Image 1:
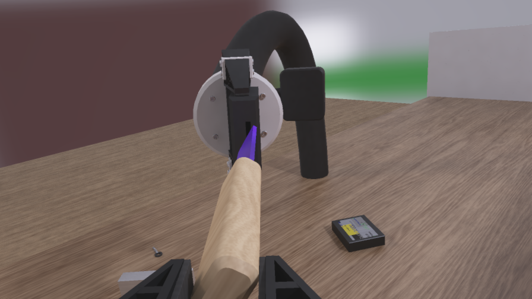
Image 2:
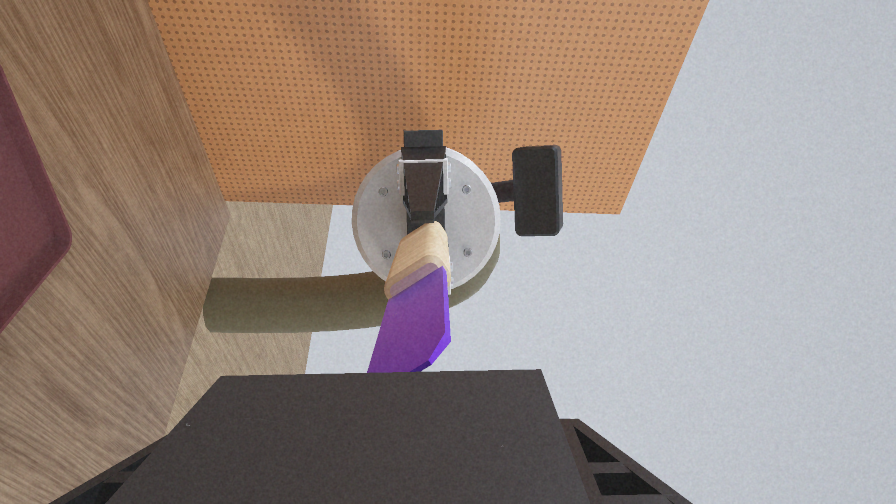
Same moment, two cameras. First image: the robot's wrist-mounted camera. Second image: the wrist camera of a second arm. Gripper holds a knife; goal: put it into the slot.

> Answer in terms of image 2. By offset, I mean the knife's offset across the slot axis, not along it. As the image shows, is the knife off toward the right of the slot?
Yes
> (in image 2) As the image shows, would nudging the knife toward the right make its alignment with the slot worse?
Yes
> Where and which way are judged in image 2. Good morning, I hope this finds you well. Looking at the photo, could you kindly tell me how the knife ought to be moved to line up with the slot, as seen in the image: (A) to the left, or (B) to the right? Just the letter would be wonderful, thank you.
A
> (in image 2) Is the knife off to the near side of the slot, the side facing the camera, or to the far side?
near
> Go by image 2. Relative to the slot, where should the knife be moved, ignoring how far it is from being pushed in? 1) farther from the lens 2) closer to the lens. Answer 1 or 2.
1
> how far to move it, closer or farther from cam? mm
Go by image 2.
farther, 0.8 mm
